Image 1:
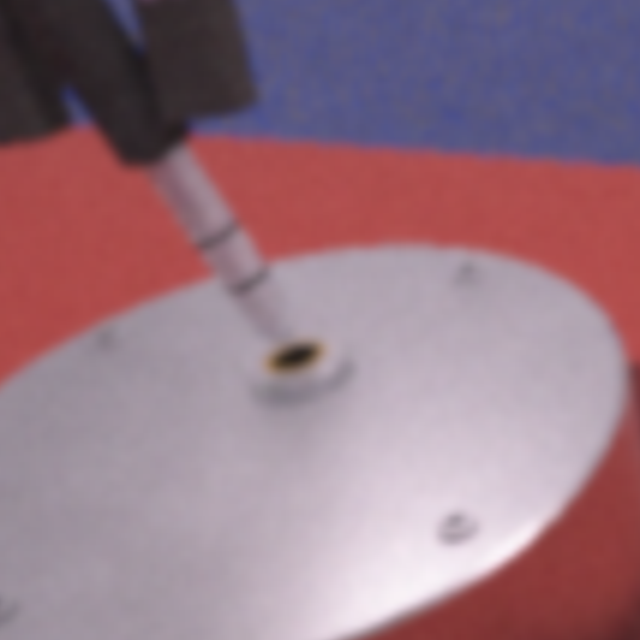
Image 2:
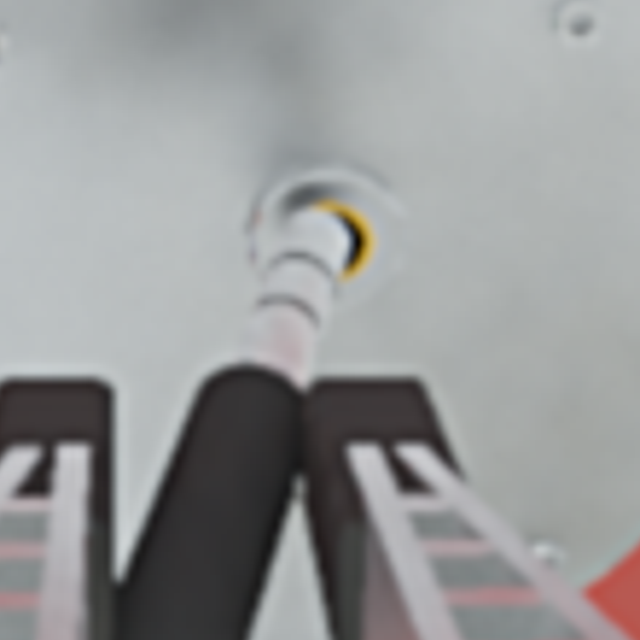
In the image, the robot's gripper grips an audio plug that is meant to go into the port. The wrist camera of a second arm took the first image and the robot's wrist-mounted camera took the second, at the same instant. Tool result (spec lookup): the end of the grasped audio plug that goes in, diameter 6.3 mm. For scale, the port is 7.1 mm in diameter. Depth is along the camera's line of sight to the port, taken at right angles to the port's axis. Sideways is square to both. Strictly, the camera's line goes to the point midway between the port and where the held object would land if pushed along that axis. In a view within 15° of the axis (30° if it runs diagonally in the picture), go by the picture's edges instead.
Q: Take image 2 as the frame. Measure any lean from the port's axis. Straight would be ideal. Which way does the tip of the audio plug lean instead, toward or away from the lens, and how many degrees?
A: Away from the lens, 3°
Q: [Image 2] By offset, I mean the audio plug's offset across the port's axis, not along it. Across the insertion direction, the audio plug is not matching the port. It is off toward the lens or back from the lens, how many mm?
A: Toward the lens, 2.8 mm.
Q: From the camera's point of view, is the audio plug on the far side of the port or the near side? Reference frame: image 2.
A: The near side
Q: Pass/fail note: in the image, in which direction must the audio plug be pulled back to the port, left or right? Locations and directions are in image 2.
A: Right
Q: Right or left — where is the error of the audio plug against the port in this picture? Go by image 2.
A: Left
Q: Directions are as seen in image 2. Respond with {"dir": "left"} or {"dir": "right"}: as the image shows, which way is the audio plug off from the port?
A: {"dir": "left"}
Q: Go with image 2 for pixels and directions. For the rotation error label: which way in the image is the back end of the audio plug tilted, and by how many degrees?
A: Left, 13°
